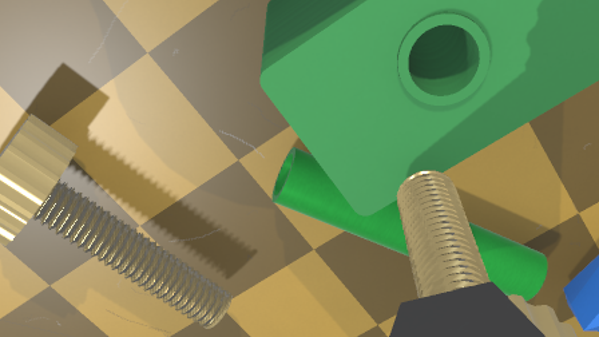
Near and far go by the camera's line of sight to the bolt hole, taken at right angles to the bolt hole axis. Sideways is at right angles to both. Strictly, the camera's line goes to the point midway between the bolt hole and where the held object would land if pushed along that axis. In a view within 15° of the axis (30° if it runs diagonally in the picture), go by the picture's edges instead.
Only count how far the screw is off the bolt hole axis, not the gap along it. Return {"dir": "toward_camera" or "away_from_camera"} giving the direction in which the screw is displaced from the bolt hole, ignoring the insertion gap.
{"dir": "away_from_camera"}
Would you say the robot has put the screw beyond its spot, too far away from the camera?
Yes
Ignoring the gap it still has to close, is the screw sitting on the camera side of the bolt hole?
No
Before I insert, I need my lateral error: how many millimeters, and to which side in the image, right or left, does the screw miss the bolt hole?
11.4 mm, left
